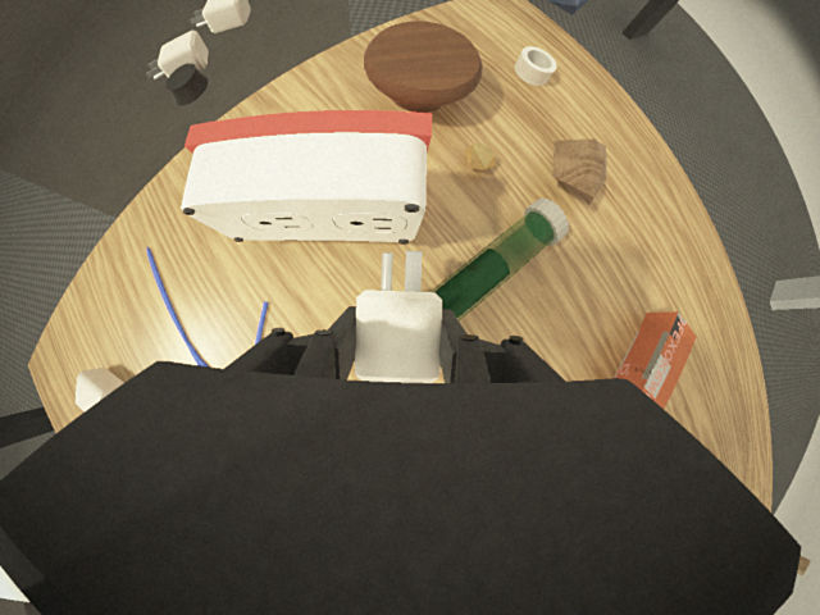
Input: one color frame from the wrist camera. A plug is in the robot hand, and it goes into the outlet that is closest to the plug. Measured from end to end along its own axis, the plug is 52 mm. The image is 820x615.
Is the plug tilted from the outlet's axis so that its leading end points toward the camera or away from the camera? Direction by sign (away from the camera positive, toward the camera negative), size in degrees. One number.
0
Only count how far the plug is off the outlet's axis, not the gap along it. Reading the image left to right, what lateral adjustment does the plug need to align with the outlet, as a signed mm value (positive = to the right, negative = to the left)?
-13.8 mm
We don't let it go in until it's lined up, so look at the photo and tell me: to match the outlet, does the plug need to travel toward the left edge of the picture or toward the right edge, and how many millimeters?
Toward the left edge, 13.8 mm
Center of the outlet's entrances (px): (370, 223)
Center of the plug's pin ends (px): (401, 253)
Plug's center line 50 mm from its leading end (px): (397, 373)
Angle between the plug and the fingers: 73°
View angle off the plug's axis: 78°
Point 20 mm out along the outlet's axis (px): (367, 270)
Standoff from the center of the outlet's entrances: 12.3 mm
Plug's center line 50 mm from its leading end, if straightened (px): (397, 373)
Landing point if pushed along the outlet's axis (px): (402, 226)
